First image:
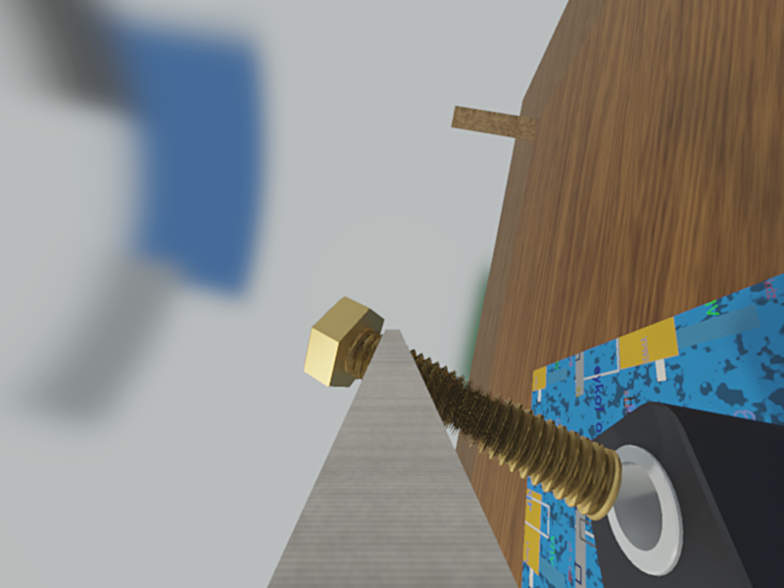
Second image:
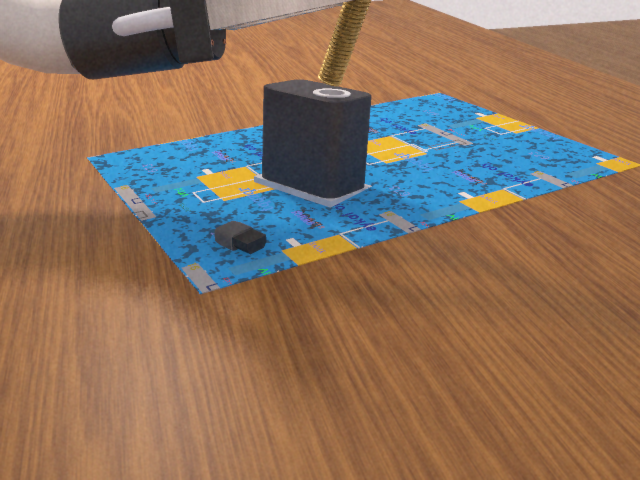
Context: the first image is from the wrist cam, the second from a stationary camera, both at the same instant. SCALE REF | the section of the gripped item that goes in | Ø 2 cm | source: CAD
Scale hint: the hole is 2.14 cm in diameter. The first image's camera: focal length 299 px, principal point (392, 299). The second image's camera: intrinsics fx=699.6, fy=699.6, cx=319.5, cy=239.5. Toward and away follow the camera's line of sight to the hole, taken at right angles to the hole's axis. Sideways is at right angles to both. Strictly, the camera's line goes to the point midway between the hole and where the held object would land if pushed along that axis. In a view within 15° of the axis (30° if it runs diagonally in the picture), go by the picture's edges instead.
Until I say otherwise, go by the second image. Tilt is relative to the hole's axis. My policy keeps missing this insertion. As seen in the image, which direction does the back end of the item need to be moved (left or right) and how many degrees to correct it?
Left, 16 degrees

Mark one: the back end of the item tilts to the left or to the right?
right

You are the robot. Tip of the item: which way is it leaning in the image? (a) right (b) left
b

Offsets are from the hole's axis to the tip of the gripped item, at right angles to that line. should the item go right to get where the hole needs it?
yes

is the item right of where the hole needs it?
no

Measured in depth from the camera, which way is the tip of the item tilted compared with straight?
Away from the camera

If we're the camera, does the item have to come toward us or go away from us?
away from us
